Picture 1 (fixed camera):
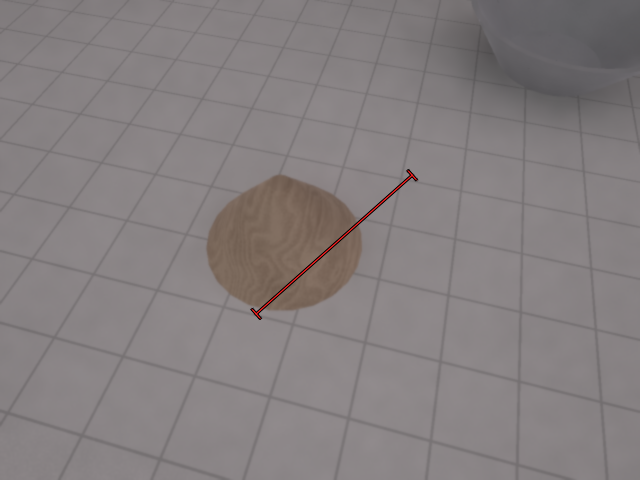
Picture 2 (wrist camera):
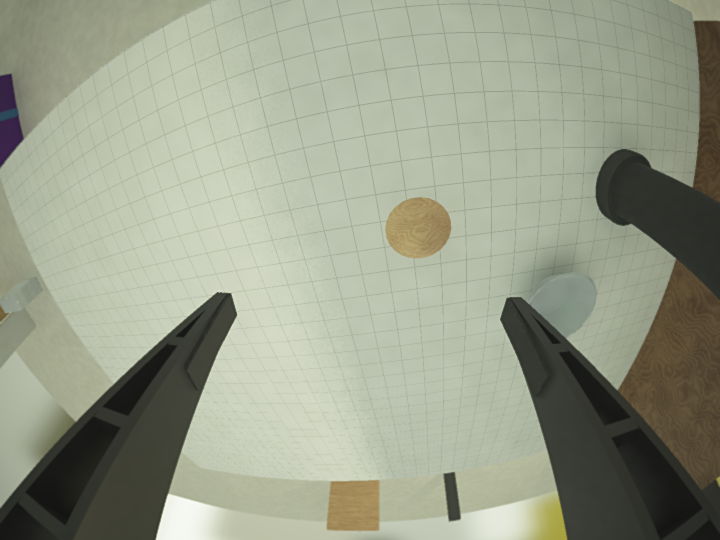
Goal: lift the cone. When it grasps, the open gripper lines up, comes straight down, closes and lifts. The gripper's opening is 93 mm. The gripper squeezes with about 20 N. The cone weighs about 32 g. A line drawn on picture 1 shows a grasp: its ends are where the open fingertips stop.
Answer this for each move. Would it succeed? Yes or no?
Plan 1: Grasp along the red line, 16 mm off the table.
No
